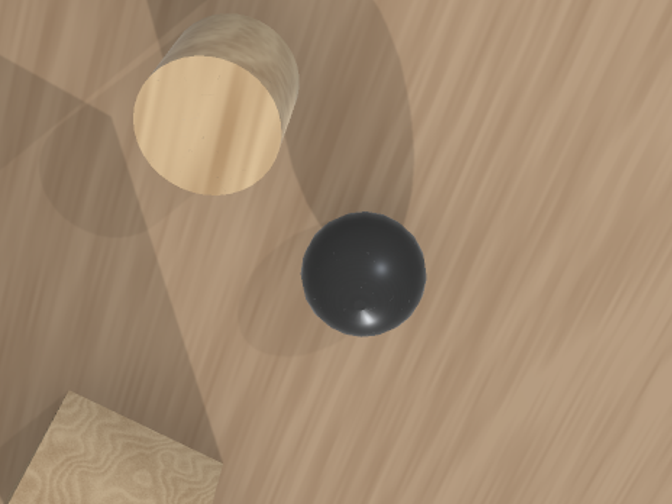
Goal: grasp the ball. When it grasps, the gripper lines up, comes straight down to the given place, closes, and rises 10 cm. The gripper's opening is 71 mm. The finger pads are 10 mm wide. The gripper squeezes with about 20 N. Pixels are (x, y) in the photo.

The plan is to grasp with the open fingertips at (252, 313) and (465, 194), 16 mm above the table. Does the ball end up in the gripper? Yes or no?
Yes
